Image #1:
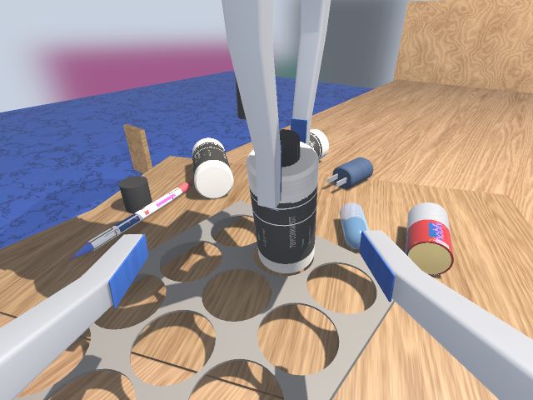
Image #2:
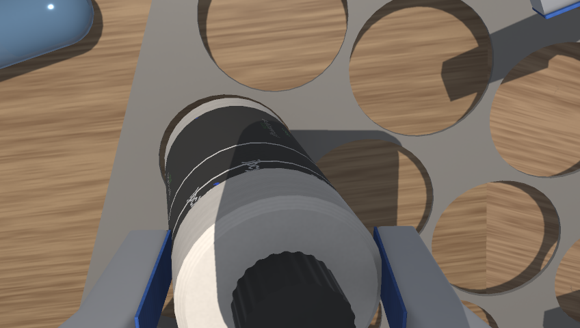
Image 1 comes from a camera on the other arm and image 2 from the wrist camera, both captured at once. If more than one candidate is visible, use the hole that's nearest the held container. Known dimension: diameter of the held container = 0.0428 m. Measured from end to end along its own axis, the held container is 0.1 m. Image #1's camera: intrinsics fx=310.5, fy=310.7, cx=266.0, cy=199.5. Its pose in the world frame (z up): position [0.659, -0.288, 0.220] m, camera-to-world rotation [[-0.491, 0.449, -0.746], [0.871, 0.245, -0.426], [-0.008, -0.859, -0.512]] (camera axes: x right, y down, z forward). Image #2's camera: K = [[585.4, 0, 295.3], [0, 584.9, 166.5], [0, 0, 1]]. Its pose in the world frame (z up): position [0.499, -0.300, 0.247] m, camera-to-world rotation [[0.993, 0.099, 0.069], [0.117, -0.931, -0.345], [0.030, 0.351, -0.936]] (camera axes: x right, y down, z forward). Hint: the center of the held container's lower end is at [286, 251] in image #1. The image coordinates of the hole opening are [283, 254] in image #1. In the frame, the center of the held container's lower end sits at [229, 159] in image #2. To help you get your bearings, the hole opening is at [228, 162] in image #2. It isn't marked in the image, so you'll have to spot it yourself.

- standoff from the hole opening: 4.0 mm
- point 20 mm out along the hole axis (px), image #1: [283, 233]
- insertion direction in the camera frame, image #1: [0.01, 0.86, 0.51]

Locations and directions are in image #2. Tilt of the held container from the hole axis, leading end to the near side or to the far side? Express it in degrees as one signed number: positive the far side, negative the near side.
4

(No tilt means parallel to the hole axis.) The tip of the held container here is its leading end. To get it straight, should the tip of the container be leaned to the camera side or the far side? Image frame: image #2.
Lean it 4° to the camera side.
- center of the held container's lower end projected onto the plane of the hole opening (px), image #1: [286, 255]

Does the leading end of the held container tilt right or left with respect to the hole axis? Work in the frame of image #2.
left

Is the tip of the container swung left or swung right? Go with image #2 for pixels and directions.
It's swung left.

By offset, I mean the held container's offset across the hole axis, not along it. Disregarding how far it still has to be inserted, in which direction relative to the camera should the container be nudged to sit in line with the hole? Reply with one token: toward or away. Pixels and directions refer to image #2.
away

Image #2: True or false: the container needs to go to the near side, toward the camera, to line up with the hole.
False
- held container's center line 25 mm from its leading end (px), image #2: [240, 185]
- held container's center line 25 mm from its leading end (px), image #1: [285, 229]
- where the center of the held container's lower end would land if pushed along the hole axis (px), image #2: [230, 155]

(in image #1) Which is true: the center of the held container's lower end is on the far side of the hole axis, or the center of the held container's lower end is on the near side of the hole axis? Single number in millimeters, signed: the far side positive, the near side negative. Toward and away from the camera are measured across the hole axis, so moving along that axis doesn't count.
-1.6

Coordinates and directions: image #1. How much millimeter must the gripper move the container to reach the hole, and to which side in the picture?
2.2 mm to the left

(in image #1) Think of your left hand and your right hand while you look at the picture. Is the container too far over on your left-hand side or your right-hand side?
It's too far over on the right-hand side.

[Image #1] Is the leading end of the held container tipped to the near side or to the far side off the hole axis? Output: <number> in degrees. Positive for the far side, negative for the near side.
11

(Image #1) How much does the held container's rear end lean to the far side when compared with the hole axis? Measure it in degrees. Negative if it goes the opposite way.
-11
